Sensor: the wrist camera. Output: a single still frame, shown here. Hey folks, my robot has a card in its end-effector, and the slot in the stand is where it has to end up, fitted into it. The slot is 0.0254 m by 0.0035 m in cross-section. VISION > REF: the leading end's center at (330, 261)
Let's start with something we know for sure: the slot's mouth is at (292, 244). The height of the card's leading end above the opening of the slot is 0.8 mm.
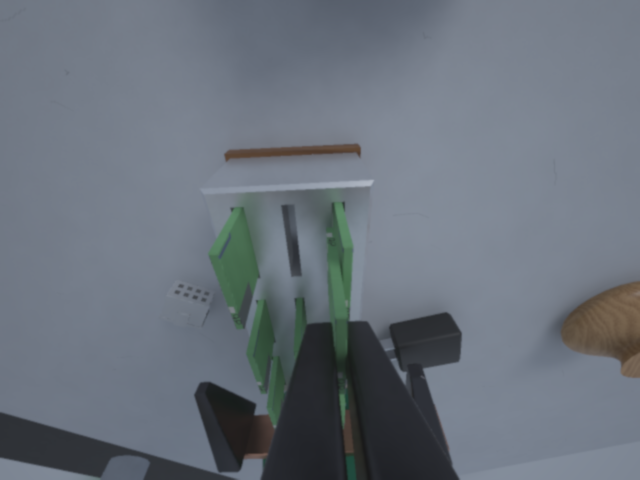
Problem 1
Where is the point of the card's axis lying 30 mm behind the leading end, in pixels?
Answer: (340, 352)
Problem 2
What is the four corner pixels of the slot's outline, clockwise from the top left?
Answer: (280, 204), (294, 204), (302, 276), (291, 276)
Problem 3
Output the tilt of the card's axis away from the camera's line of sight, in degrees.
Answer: 36 degrees
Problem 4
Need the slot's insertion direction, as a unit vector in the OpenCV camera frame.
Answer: [-0.04, -0.56, 0.83]
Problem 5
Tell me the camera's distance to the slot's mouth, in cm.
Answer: 6.9 cm
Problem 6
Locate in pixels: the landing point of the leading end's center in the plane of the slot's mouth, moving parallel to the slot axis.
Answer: (330, 260)
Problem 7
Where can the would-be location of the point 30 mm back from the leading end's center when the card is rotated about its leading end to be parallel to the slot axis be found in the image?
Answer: (341, 357)
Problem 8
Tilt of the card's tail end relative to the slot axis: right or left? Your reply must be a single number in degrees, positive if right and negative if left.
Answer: -1
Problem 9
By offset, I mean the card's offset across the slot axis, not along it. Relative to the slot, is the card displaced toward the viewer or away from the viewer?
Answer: Away from the viewer
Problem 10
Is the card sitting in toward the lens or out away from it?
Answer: out
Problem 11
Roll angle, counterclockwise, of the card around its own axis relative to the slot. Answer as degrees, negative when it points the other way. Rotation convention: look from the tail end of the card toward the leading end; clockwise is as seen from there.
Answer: 0
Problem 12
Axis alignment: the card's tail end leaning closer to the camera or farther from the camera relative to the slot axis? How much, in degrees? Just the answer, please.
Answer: closer, 3 degrees
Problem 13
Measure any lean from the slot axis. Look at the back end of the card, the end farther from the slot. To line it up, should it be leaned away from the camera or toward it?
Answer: Away
